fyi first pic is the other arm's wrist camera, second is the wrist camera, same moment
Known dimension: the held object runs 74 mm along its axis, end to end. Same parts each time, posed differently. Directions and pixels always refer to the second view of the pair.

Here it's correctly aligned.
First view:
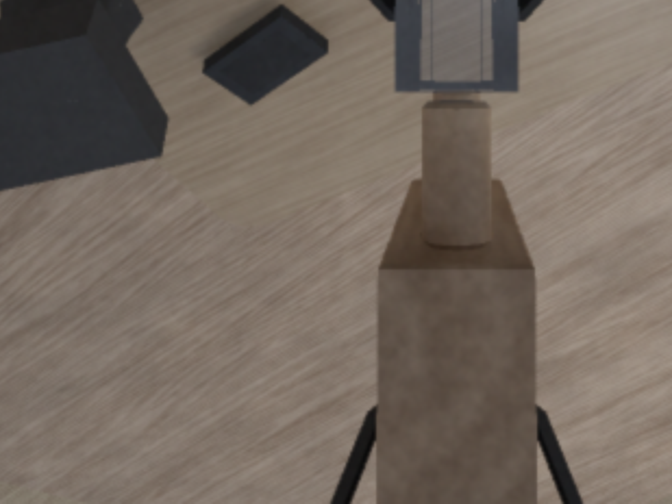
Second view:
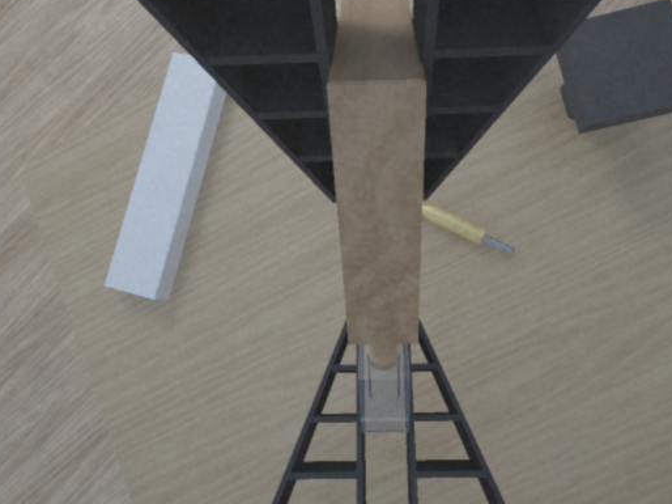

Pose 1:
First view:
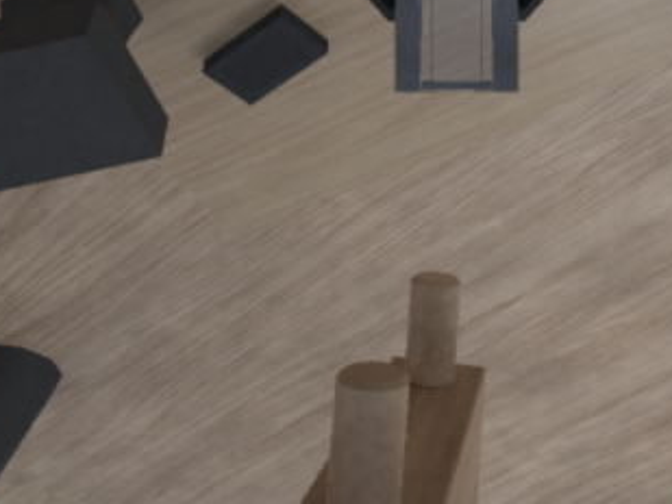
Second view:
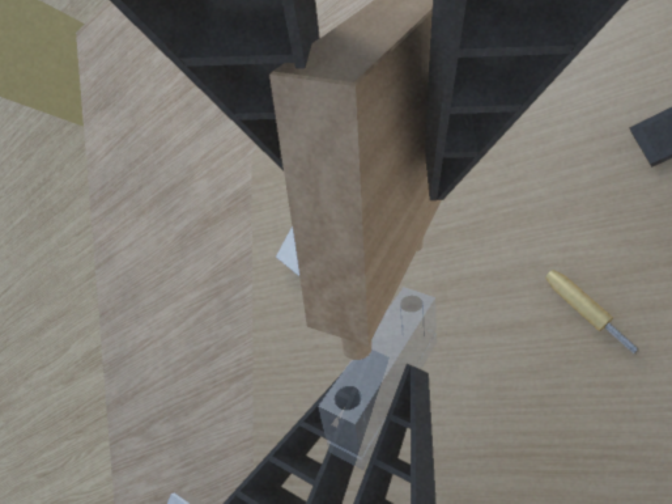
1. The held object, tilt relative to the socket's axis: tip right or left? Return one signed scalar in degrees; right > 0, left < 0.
-3

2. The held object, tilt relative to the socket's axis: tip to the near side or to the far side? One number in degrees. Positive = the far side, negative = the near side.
+2

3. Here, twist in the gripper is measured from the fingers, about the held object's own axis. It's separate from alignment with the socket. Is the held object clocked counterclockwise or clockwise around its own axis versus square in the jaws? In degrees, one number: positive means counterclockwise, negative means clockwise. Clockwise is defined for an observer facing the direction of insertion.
-22

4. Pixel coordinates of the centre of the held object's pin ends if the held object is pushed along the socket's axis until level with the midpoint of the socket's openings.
(393, 360)

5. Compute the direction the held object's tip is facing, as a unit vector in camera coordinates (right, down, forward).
[0.04, 0.82, 0.57]

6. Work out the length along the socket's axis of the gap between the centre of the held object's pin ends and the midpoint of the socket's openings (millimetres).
28 mm

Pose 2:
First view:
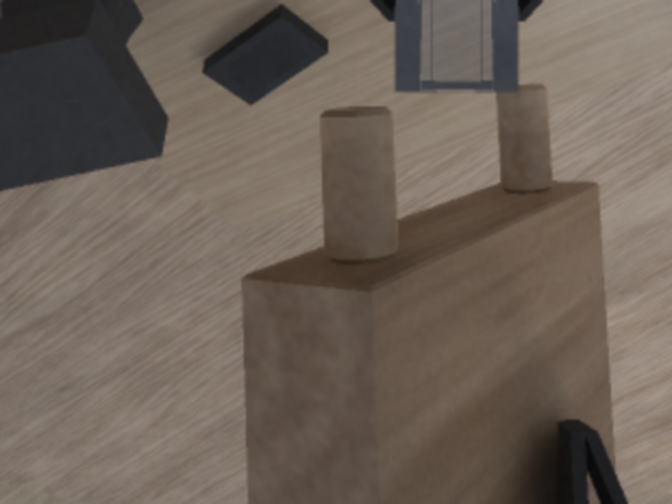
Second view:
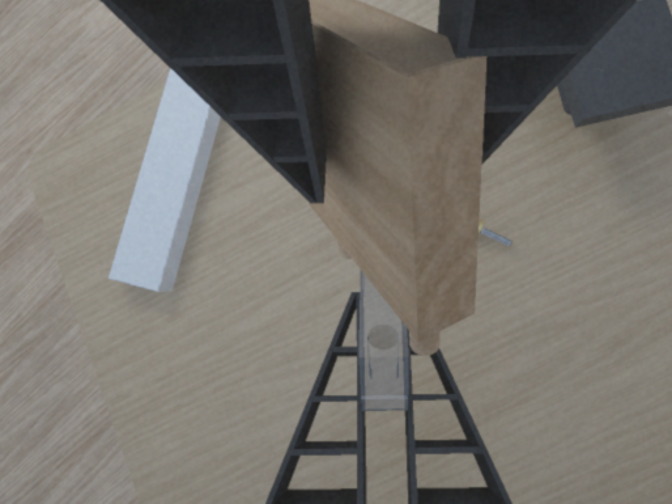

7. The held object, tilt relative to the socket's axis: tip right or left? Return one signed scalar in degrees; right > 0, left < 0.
+3

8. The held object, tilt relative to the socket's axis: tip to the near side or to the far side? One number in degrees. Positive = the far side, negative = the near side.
-1

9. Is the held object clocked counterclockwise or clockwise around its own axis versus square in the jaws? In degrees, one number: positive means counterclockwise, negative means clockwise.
+28

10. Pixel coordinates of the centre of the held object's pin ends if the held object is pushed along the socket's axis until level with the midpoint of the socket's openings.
(383, 296)

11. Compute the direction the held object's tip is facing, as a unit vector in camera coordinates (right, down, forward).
[0.08, 0.83, 0.56]

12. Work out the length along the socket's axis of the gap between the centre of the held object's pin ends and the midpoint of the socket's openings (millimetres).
1 mm

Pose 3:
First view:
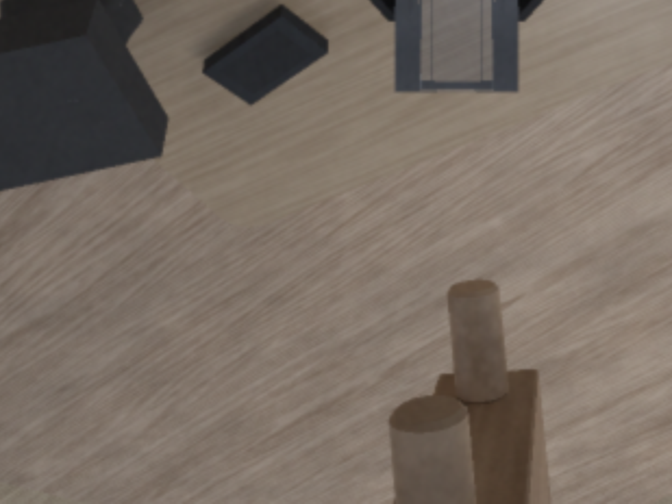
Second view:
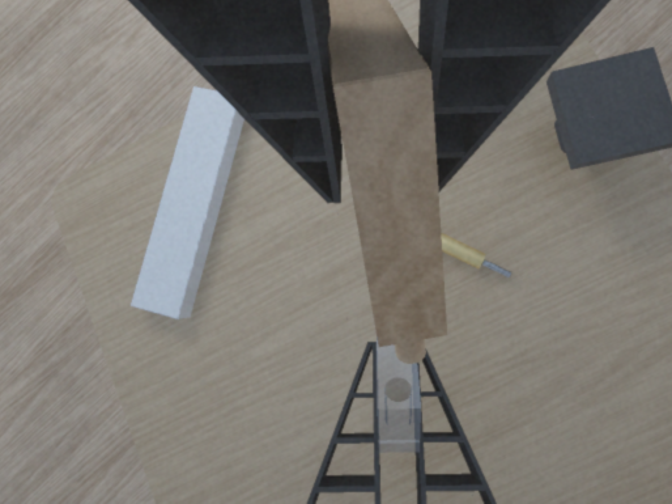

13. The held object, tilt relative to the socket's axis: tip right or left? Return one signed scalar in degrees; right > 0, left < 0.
+5

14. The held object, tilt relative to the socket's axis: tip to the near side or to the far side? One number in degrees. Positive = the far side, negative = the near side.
0

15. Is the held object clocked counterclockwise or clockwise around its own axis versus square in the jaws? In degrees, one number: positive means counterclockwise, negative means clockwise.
+7

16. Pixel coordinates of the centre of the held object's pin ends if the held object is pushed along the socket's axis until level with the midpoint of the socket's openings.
(397, 358)

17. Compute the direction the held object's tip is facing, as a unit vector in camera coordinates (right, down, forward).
[0.13, 0.82, 0.56]

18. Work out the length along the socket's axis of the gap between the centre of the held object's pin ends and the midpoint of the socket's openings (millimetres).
28 mm

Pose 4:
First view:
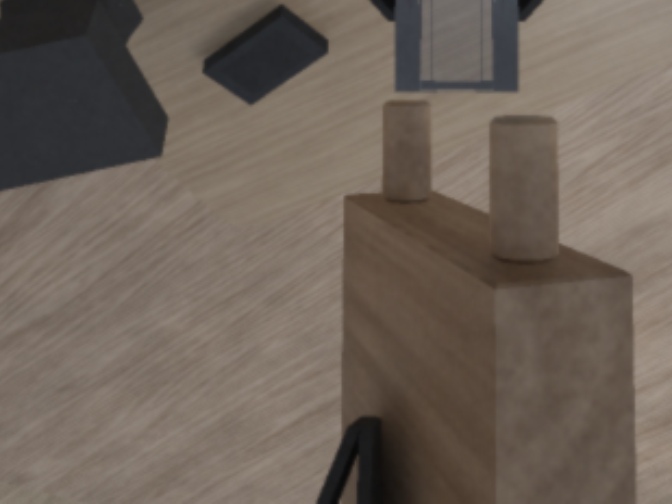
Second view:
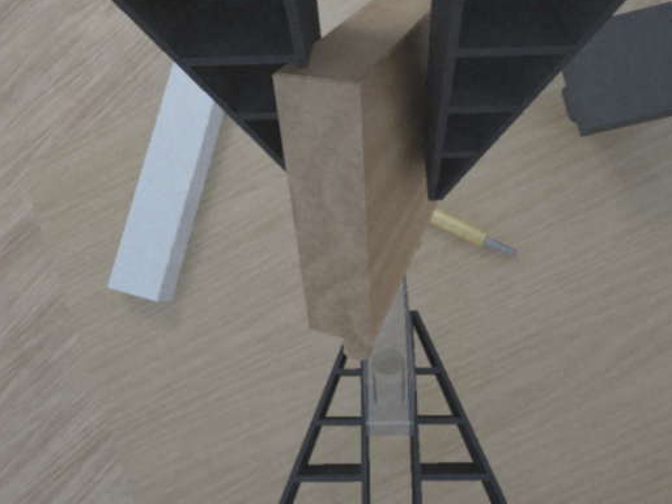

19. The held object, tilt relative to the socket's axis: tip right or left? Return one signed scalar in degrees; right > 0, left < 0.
0

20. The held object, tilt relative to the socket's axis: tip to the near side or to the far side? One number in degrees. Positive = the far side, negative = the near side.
0

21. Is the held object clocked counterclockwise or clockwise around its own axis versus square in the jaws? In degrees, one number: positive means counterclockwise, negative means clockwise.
-21

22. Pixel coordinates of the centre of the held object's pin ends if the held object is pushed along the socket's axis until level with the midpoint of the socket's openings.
(386, 299)

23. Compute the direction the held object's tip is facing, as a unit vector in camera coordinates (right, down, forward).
[0.04, 0.82, 0.57]

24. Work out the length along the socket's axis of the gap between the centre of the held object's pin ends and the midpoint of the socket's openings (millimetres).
3 mm
